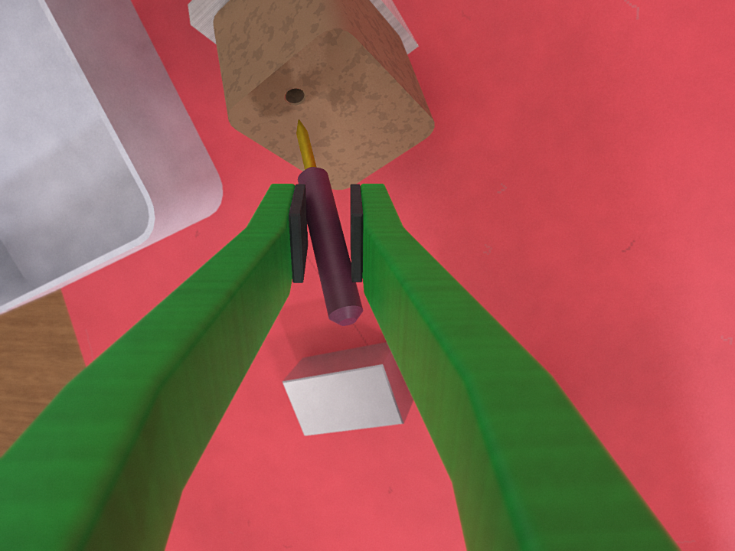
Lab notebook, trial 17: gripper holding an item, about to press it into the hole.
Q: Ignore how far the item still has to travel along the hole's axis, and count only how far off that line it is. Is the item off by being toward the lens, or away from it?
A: Away from the lens, 0.9 mm.
